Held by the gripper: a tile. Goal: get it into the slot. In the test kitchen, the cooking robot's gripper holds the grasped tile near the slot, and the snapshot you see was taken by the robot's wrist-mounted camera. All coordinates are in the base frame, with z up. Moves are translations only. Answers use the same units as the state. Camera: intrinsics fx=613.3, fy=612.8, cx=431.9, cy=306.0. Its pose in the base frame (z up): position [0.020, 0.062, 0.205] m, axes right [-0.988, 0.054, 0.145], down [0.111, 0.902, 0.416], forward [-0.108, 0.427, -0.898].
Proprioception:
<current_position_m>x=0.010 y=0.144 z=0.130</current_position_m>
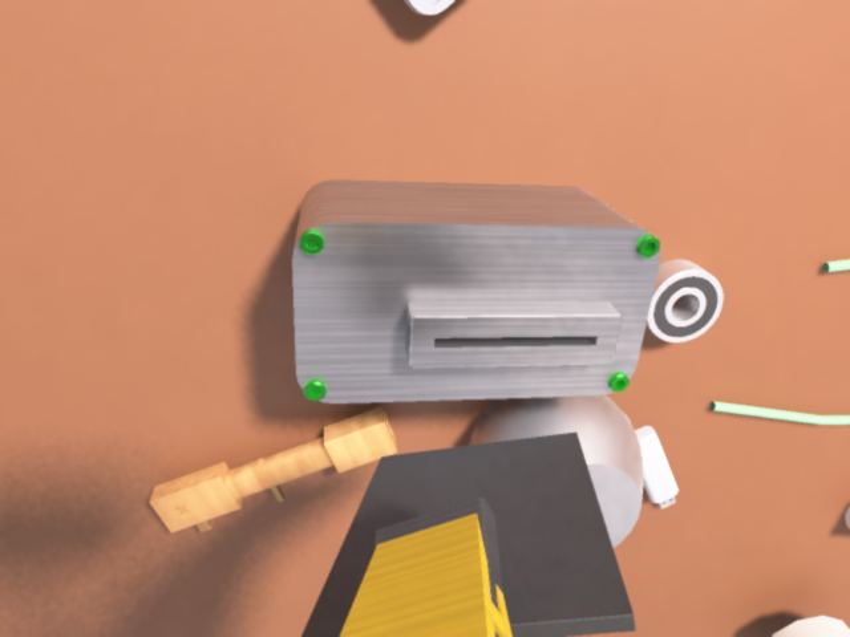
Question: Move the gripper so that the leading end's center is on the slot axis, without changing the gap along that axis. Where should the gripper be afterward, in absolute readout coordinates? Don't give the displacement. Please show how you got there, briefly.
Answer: Now at x=0.010 y=0.144 z=0.130
Move by x=-0.019 y=-0.010 z=0.000
x: 0.010 - 0.019 = -0.009
y: 0.144 - 0.010 = 0.134
z: 0.130 + 0.000 = 0.130
=> x=-0.009 y=0.134 z=0.130
